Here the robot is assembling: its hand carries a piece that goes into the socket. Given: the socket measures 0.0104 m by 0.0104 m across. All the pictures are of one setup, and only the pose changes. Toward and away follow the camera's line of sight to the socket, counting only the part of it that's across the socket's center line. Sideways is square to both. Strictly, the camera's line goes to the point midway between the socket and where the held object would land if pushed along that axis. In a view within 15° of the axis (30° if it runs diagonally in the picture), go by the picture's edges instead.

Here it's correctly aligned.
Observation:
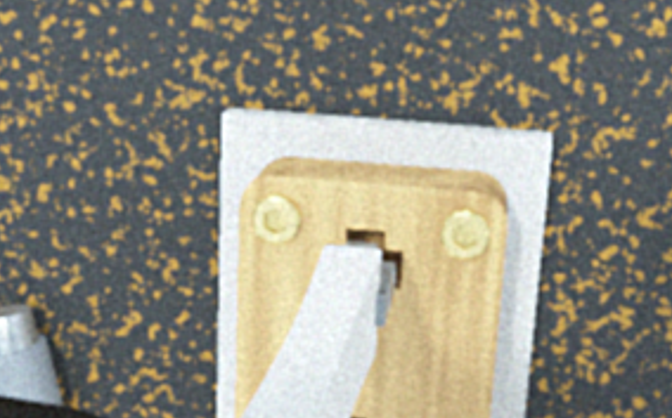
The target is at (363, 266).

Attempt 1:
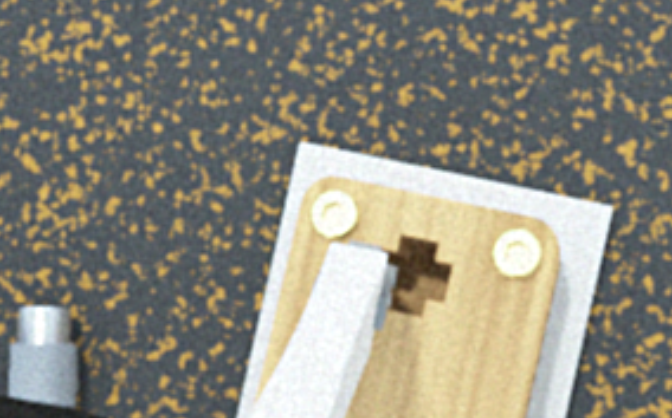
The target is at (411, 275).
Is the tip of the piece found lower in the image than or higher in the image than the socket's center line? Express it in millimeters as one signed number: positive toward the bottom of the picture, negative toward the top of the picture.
-1

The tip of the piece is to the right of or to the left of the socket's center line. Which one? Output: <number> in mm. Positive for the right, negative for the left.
-6

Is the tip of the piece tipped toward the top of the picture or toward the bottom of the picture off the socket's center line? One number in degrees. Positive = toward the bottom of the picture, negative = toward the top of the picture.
-21

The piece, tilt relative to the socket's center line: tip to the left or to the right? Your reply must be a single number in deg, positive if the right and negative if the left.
-2
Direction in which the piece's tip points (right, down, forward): [0.08, -0.32, 0.94]

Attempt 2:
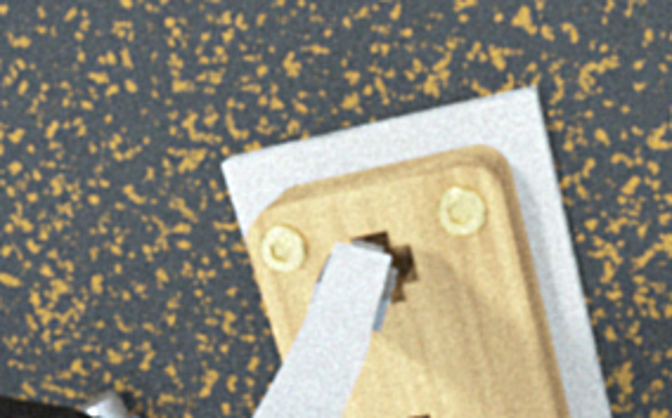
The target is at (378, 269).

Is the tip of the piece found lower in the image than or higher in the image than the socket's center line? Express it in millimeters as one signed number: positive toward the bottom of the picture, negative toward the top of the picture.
-1

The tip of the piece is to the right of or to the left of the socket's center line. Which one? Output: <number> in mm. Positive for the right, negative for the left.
-1

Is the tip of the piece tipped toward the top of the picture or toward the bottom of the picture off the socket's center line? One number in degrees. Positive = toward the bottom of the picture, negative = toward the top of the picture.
+2

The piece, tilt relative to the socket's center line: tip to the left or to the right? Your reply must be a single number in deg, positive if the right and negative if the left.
-5
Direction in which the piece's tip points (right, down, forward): [0.08, -0.32, 0.94]

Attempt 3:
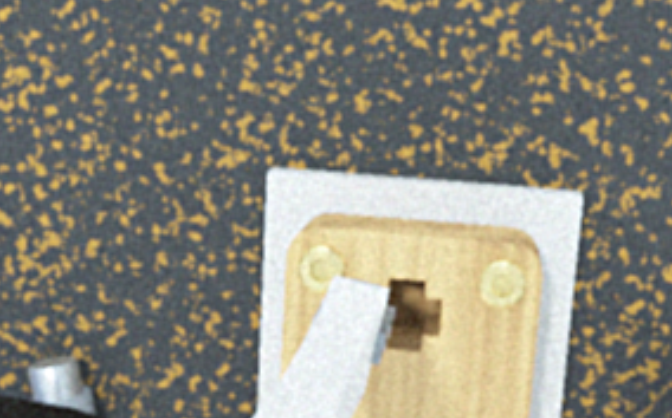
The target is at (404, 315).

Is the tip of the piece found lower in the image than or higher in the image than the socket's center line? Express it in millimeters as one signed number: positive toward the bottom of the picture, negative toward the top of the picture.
-2

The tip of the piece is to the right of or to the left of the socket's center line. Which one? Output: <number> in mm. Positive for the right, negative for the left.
-5

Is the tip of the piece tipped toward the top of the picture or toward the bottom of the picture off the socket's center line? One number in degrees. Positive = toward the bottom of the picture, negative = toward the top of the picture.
0

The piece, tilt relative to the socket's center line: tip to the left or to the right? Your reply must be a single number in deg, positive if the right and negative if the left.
0
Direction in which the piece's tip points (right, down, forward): [0.07, -0.25, 0.97]

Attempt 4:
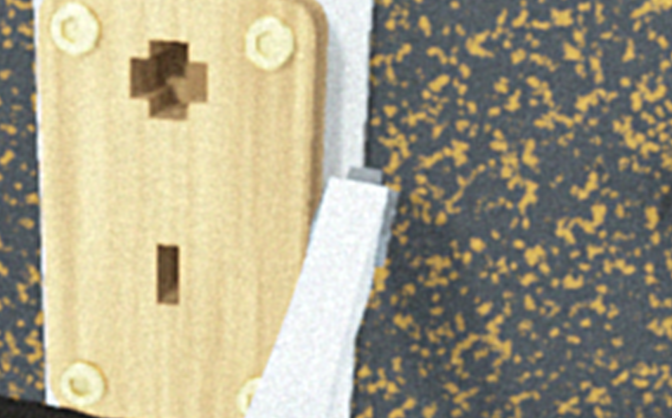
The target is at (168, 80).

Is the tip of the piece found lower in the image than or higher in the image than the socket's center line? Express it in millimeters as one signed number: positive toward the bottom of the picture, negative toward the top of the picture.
+14

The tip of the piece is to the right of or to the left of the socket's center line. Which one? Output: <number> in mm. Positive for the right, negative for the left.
+26

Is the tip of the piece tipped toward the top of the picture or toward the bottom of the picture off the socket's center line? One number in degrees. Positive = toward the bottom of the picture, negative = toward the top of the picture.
-9
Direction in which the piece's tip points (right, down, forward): [0.08, -0.47, 0.88]

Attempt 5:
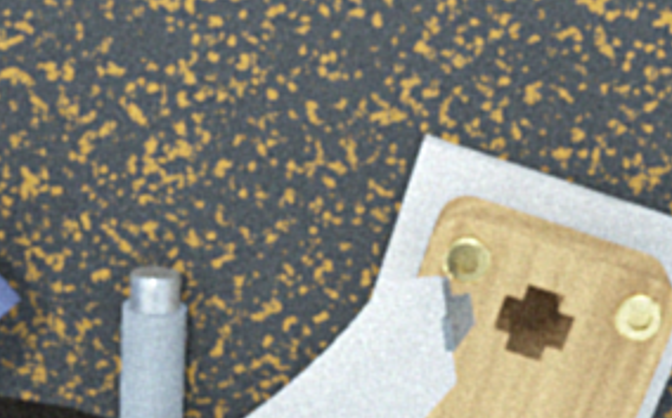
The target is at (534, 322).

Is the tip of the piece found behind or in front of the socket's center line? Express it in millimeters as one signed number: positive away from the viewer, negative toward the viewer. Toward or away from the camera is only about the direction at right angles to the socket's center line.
-5

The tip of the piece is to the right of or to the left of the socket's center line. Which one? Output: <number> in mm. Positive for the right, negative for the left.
-13

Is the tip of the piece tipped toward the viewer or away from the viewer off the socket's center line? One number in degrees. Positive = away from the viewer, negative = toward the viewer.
+4

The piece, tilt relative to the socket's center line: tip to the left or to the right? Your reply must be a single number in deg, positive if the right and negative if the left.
+9
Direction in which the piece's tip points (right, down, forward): [0.23, -0.25, 0.94]

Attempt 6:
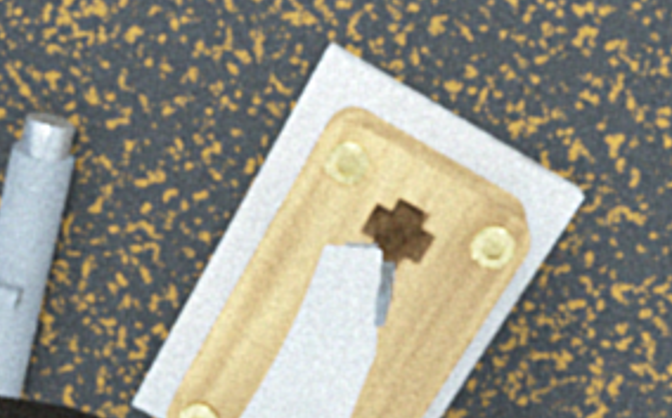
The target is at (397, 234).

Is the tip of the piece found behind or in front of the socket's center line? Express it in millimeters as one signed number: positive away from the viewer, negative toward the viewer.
-1

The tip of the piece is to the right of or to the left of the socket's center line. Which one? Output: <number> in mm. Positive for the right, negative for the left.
-4

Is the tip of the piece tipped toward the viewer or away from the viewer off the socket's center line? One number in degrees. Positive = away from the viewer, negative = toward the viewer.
+1

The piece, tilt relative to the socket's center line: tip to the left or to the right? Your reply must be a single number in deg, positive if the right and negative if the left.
+2
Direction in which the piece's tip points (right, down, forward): [0.08, -0.32, 0.94]
